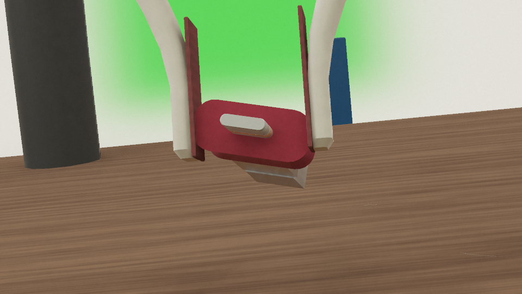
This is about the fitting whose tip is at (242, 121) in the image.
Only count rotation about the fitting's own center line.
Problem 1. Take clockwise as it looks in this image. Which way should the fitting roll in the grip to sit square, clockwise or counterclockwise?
counterclockwise

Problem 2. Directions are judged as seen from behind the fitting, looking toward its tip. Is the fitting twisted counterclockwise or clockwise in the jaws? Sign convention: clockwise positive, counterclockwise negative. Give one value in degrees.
-13

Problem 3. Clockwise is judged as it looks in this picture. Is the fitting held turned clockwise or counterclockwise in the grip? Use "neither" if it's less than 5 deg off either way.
clockwise
